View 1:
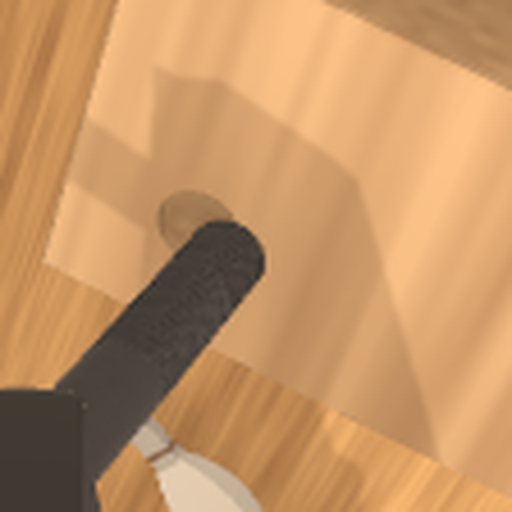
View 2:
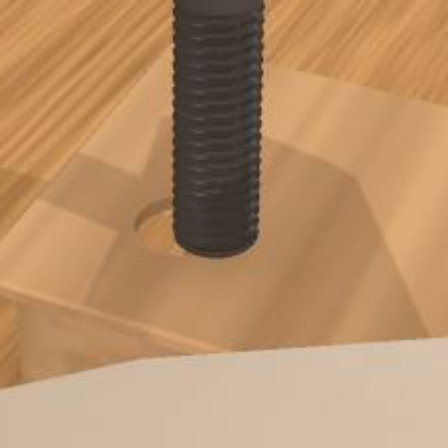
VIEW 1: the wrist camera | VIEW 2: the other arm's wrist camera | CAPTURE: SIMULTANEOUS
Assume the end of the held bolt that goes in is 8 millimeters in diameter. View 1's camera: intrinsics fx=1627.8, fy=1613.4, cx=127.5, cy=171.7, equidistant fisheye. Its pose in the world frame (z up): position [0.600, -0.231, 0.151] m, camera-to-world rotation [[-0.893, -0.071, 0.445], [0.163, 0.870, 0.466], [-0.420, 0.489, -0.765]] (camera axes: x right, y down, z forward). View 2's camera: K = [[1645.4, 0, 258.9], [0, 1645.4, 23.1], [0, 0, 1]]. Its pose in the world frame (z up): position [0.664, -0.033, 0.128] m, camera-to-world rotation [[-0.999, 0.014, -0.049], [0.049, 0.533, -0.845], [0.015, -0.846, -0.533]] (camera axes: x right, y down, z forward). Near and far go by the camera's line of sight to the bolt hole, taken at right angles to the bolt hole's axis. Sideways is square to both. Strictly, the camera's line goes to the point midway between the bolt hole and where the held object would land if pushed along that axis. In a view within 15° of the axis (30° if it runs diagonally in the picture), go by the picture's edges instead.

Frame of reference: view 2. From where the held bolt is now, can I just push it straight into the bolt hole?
No. Tilt the held bolt's tail end 6° nearer to the camera, pivoting on its tip. Shift the held bolt 3.1 mm to the left and 2.2 mm further from the camera. Then push it straight in.
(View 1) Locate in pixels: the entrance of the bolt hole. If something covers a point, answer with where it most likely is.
(198, 229)
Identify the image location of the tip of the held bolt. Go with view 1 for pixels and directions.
(229, 254)
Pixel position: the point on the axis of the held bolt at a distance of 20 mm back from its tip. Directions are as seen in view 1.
(143, 354)
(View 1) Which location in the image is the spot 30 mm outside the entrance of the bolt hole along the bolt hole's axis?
(59, 413)
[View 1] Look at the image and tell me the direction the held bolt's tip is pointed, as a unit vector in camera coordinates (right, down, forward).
[0.42, -0.40, 0.81]
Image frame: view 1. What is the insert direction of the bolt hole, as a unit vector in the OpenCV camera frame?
[0.42, -0.49, 0.76]
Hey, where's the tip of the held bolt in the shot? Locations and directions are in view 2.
(215, 235)
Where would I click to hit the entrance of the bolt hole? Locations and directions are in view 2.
(181, 225)
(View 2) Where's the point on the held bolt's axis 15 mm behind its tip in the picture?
(217, 92)
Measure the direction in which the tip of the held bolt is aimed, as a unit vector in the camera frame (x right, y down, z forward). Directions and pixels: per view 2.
[-0.02, 0.90, 0.44]
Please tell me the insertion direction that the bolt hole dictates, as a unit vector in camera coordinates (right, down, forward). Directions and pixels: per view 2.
[-0.01, 0.85, 0.53]
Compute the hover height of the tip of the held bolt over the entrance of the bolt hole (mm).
0.5
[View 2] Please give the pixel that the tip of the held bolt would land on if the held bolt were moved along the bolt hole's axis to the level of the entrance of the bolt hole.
(215, 240)
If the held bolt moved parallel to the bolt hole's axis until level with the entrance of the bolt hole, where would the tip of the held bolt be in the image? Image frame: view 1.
(231, 251)
